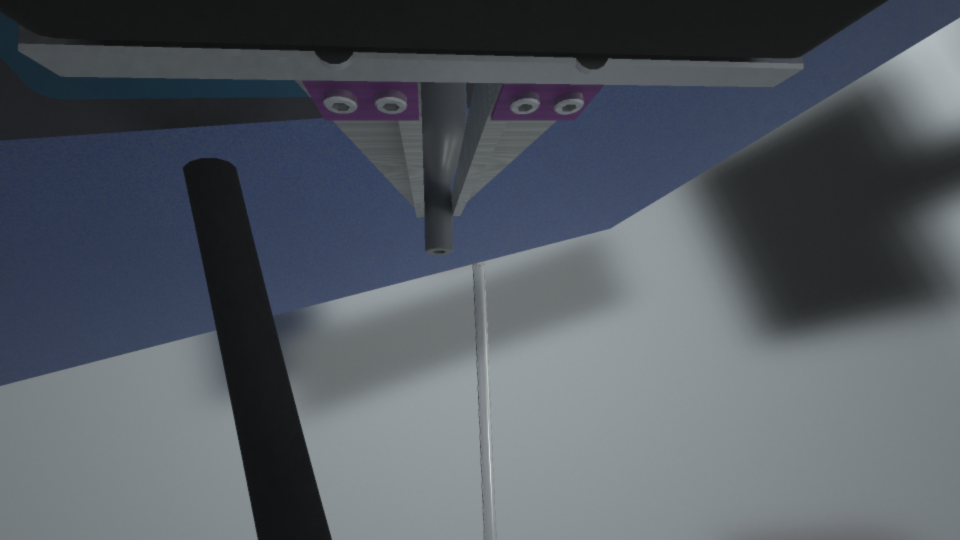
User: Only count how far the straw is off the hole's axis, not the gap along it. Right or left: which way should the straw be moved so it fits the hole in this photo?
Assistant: left
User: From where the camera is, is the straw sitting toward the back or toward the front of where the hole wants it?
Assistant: front
